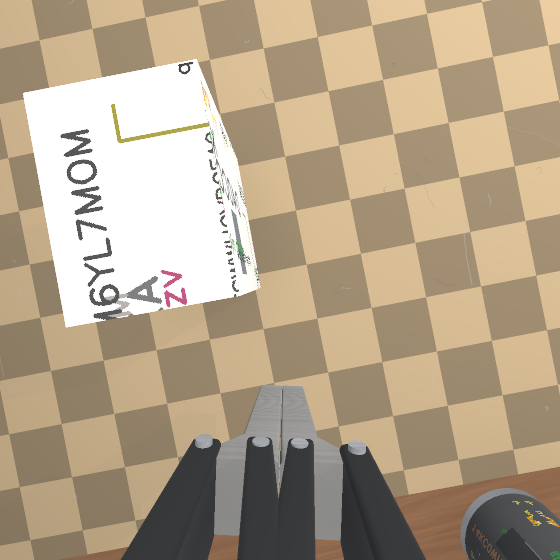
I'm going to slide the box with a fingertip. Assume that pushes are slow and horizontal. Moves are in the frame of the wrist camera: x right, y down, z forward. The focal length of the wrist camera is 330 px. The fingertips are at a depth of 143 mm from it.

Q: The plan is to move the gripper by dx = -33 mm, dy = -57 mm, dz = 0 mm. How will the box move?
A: It slides along with almost no turn.
